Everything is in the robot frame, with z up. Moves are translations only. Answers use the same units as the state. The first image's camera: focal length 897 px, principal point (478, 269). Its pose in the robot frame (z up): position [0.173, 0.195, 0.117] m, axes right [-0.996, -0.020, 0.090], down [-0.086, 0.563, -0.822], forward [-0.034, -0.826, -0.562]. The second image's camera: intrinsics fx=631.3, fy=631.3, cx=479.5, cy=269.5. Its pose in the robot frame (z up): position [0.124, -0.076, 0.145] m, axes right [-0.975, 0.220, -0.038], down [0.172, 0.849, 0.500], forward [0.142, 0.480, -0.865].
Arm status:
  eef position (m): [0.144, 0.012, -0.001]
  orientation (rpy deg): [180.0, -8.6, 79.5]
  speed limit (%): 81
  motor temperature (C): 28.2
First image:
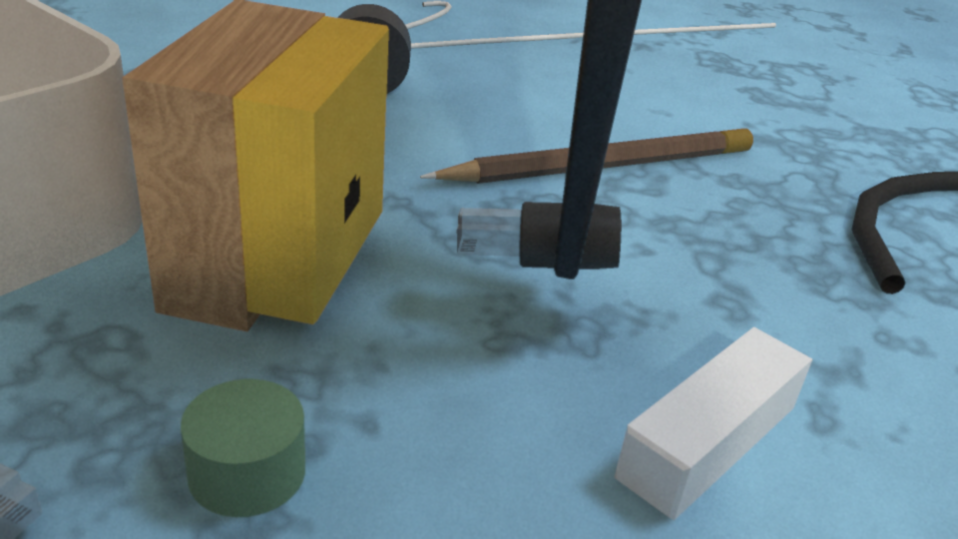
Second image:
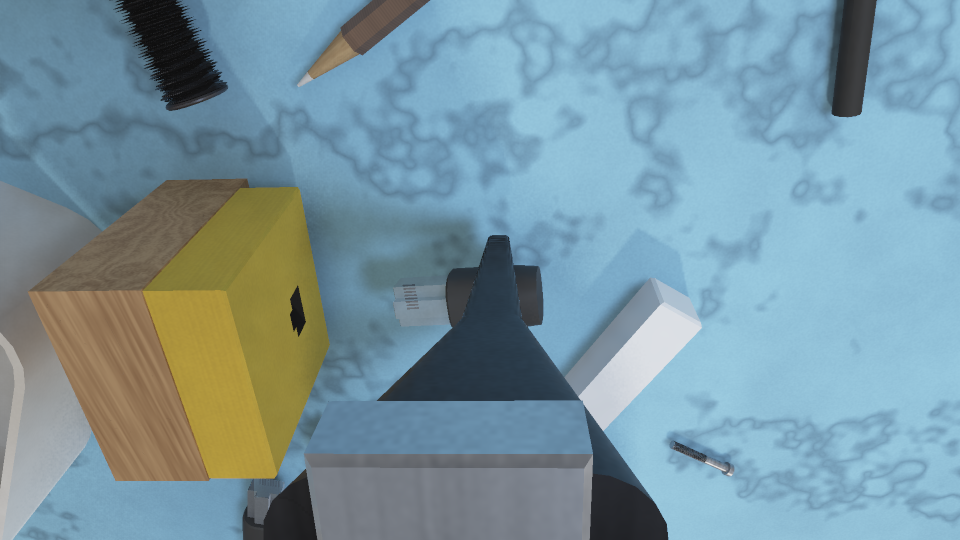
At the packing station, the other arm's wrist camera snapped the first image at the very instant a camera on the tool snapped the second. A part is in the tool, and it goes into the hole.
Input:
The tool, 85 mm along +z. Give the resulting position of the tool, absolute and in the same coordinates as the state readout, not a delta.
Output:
[0.144, 0.012, 0.084]
